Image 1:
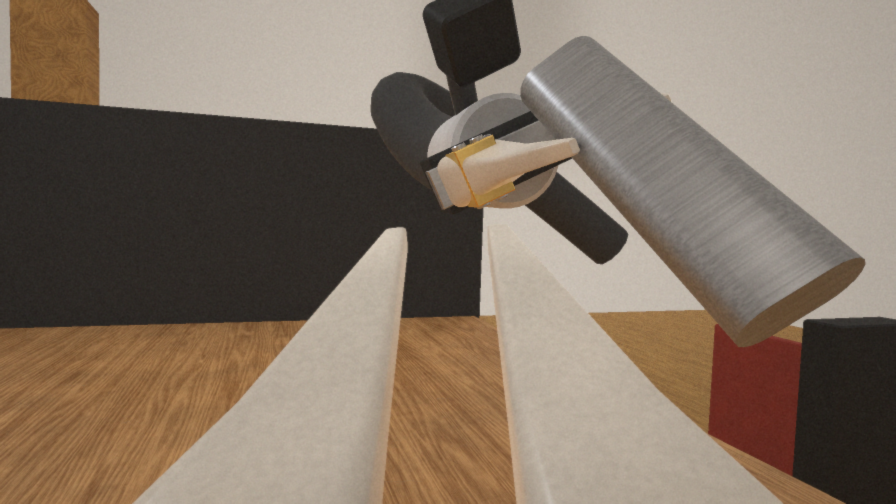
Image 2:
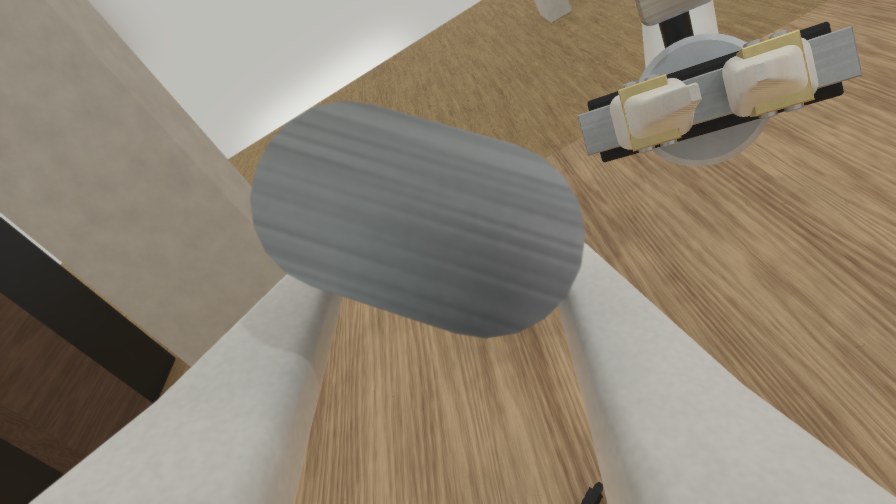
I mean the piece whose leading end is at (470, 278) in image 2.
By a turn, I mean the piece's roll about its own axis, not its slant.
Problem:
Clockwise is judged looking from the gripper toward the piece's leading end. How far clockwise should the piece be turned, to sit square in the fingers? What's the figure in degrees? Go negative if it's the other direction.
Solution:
-20

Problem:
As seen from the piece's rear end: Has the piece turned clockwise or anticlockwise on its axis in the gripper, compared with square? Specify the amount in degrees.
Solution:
20° clockwise

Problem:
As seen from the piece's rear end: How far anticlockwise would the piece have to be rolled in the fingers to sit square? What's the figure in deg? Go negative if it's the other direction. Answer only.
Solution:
20

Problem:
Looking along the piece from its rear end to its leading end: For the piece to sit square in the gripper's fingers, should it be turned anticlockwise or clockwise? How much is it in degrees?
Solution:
20° anticlockwise
